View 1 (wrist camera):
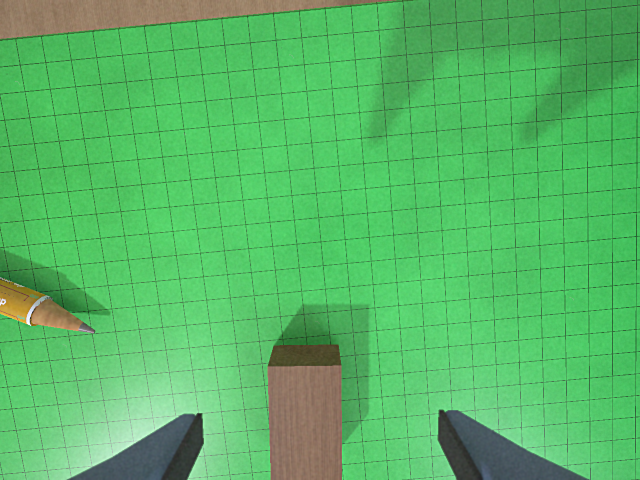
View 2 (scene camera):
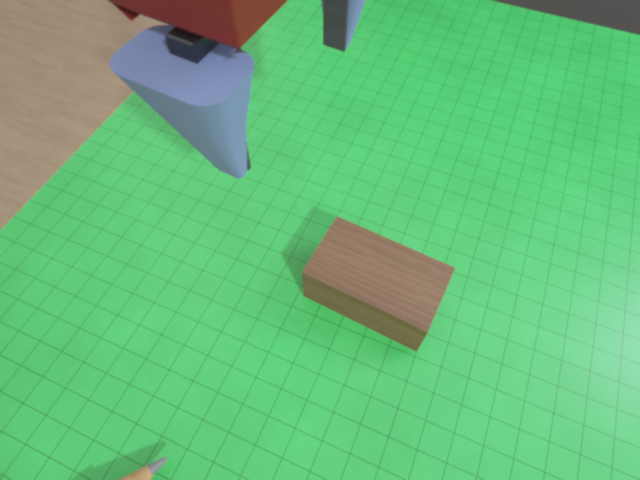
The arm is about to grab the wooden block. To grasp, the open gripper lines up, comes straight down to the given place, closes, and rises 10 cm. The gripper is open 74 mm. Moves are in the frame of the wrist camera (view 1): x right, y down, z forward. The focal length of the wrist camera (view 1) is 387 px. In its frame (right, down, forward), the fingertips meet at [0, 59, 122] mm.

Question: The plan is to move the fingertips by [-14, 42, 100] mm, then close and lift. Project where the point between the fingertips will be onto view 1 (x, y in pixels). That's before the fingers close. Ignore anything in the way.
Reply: [296, 415]

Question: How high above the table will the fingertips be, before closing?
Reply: 17 mm

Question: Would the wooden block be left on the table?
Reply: No
